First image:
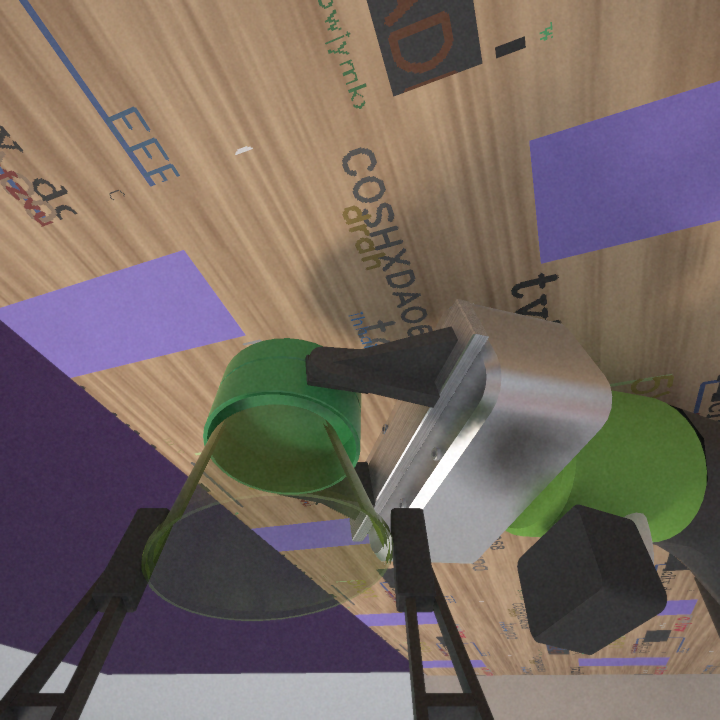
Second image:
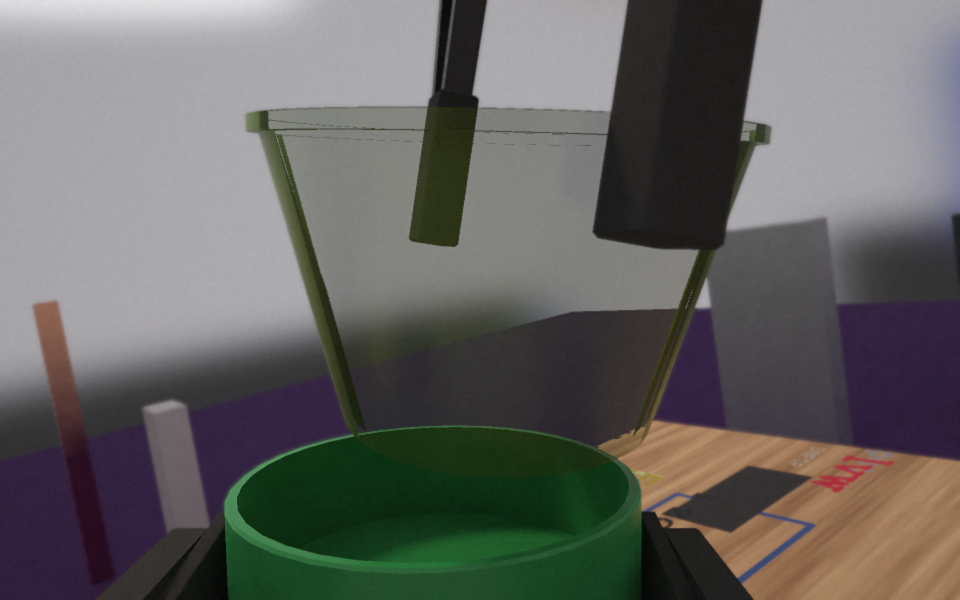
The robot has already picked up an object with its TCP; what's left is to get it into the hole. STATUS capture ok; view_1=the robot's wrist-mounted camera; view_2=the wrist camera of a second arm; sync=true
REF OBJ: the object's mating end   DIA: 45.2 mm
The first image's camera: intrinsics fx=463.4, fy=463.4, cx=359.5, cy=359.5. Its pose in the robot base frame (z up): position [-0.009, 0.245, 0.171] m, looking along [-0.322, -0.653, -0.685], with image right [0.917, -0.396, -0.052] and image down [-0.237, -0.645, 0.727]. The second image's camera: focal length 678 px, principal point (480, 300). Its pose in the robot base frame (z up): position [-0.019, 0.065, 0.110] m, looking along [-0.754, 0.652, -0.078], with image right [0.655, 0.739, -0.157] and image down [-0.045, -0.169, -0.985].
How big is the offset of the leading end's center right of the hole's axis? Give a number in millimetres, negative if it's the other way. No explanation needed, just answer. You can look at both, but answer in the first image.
-2.3

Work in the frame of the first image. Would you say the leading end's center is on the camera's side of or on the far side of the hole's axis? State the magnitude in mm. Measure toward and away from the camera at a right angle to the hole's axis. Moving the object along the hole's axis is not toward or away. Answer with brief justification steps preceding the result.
The first image: leading end at (275, 451), hole at (282, 448)
The second image: leading end at (496, 408), hole at (436, 476)
Let g be the gap along the axis, d the offset away from the first image's camera, and s the offset to the right in the first image
s ≈ -2.3 mm
In the first image it looks 1.3 mm out along the axis: 0.77 g + 0.64 d + 0.01 s = 1.3
In the second image it looks 9.2 mm across the axis (right is positive): -1.0 d + 0.02 s = 9.2
Solving: g = 9.4 mm, d = -9.2 mm
Answer: camera's side, 9.2 mm

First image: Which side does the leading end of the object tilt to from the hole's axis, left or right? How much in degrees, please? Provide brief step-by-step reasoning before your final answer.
Leading end at (275, 451)
30 mm back along its center line: (273, 529)
If it were straight, that would be at (259, 530)
The difference has a component of 14.2 px right
At about 3.4 px/mm, that's 14.2 / 3.4 = 4.2 mm
Its tail end leans asin(4.2 / 30) = 8° that way, so its leading end points left
Answer: left, 8°

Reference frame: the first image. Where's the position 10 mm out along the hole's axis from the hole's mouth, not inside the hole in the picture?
(278, 470)

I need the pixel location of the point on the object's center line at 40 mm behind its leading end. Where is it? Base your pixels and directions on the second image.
(504, 135)

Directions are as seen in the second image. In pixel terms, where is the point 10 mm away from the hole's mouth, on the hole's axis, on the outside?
(435, 409)

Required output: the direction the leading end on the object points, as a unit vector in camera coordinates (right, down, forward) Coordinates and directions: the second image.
[-0.02, 0.98, 0.21]

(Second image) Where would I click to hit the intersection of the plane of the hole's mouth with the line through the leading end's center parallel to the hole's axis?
(497, 468)

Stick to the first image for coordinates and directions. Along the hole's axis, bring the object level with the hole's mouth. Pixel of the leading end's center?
(279, 431)

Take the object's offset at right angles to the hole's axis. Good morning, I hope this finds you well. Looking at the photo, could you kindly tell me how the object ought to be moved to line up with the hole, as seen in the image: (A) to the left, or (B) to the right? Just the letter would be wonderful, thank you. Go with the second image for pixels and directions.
A

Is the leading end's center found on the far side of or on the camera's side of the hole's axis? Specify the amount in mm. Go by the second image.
far side, 2.9 mm

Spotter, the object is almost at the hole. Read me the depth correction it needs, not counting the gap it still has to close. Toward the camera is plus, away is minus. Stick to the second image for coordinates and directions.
+2.9 mm
